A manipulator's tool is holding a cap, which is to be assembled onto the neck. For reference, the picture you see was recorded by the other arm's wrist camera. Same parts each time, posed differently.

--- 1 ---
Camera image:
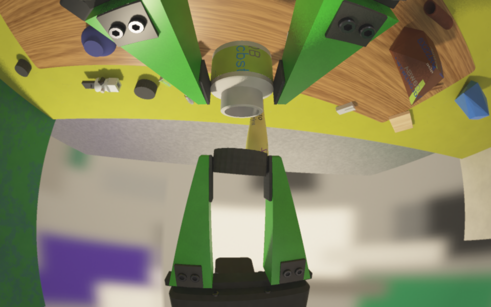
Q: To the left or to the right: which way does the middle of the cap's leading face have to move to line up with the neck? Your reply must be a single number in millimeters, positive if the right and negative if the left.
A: 1

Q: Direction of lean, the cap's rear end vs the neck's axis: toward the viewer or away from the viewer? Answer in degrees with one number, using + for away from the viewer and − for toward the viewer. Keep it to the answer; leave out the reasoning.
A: -2

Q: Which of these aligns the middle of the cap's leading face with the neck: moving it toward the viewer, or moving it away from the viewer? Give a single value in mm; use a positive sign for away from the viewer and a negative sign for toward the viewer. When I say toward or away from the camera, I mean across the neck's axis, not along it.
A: -4
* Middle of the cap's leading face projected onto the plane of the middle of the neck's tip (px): (240, 114)

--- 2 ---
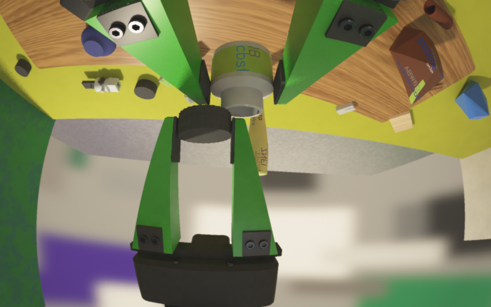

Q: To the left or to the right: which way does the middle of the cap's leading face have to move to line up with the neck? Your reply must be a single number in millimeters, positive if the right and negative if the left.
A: 23

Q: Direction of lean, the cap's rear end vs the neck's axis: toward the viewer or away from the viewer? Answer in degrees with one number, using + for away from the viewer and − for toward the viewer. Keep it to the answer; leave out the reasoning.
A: -6

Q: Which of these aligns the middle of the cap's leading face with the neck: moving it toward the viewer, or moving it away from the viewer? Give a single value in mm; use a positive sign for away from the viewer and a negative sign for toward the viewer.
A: -3
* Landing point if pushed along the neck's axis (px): (205, 112)

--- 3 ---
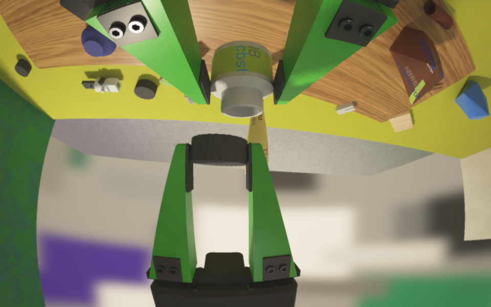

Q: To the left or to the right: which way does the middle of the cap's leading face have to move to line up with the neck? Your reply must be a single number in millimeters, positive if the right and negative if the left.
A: 14

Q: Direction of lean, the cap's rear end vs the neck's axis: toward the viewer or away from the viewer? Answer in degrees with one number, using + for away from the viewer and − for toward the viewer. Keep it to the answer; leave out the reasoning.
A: -3

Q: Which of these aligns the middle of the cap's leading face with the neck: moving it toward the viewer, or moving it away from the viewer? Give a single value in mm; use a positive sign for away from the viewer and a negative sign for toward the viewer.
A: 2
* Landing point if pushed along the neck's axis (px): (220, 111)

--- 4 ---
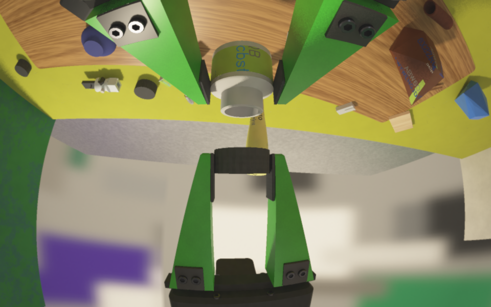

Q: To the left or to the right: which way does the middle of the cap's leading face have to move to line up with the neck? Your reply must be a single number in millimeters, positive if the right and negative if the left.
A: 0

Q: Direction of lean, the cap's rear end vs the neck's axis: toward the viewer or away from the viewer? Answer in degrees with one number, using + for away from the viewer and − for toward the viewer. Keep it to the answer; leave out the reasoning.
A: 0

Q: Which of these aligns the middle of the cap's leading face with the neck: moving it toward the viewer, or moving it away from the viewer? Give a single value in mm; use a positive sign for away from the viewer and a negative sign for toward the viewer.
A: 0
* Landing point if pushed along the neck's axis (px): (241, 112)

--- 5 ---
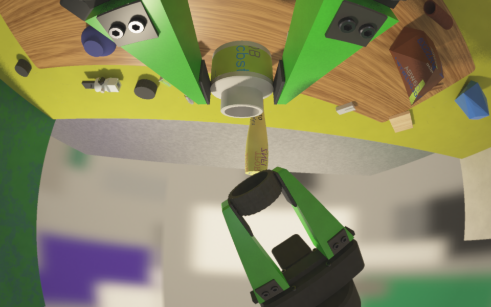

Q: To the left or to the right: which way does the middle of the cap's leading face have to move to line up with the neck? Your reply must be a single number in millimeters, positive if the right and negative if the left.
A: -5

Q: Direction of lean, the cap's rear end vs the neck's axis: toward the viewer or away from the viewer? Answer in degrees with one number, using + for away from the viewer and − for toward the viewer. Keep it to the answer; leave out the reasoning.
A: 13

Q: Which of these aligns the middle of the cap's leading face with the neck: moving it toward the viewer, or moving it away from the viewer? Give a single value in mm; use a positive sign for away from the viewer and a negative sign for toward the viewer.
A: -10
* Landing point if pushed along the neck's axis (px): (249, 116)

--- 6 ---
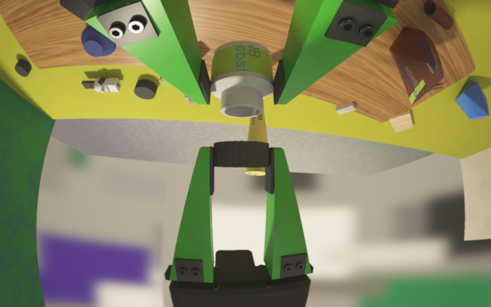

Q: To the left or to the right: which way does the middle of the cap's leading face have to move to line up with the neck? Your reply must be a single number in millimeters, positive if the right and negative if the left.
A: 0

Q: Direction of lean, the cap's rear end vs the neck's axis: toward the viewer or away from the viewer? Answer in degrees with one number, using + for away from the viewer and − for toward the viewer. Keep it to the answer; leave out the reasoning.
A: 3

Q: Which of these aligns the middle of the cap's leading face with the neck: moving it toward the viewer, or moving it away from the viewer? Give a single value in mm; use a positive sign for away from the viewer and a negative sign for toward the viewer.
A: 0
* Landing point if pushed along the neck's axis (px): (241, 112)

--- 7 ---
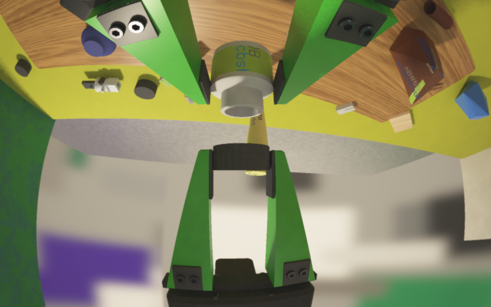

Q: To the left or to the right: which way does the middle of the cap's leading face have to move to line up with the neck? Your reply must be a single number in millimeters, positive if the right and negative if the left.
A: 0

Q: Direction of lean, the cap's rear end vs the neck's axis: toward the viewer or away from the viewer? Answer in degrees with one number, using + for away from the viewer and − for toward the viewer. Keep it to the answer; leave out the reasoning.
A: 0

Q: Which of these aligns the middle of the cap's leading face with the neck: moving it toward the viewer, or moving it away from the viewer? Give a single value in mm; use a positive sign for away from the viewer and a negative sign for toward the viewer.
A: 2
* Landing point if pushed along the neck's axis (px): (241, 111)

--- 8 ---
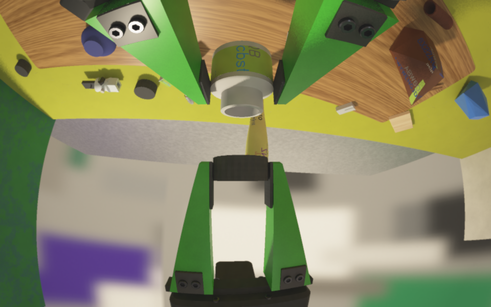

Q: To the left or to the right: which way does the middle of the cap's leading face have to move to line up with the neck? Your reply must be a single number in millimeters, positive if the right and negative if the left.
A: 1

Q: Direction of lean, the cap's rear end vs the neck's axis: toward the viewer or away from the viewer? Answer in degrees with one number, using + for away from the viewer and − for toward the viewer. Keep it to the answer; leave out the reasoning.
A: -3

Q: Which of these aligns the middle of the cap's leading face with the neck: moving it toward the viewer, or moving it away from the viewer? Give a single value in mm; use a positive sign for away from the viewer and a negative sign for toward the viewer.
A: -2
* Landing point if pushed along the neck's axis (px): (240, 113)
